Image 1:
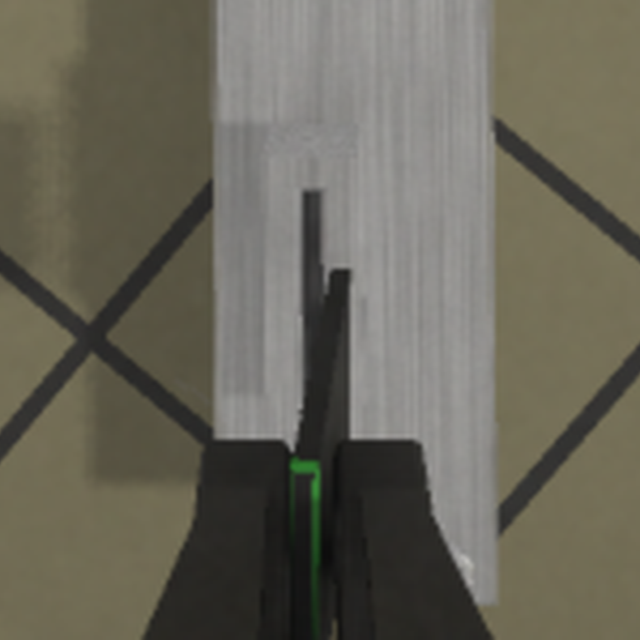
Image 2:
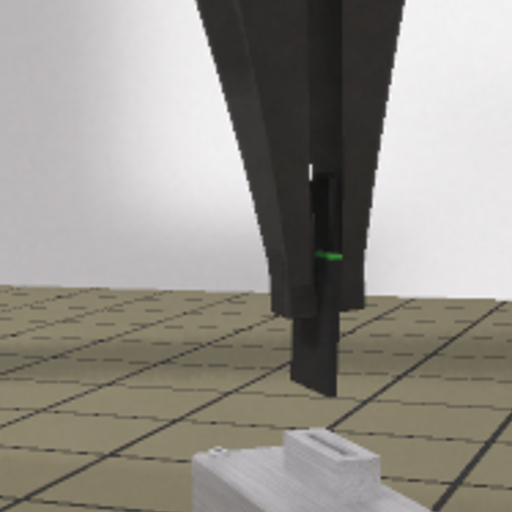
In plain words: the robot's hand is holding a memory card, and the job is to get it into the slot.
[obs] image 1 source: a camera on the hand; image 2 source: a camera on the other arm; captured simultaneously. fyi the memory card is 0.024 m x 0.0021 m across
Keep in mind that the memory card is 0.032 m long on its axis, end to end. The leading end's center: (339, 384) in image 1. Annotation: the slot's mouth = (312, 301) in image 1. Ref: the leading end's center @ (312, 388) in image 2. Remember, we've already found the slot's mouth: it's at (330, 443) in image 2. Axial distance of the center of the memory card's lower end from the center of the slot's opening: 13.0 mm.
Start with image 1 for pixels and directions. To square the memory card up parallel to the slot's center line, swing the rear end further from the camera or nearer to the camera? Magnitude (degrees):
1° nearer

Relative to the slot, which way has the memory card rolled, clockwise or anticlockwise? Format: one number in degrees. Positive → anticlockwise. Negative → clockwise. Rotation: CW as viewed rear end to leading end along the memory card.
-1

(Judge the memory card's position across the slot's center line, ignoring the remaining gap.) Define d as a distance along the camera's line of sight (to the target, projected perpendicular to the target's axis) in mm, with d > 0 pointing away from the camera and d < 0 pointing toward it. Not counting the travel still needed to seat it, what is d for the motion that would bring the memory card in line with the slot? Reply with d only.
-1

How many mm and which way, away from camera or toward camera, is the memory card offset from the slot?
1 mm away from the camera.

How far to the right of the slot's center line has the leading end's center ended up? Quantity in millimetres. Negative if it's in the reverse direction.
4

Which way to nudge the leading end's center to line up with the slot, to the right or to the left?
Left

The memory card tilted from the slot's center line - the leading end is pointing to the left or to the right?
Right

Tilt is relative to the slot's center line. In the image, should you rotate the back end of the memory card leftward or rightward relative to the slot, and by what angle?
Rightward, 2°
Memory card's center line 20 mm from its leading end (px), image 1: (319, 516)
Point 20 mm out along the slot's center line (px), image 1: (297, 405)
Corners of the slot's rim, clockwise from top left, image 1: (299, 193), (322, 193), (324, 408), (302, 408)
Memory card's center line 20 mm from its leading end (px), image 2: (315, 303)
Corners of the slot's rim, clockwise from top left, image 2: (305, 433), (314, 432), (356, 454), (346, 455)
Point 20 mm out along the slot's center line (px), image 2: (330, 359)
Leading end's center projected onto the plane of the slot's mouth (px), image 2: (312, 443)
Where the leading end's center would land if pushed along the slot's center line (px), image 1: (345, 317)
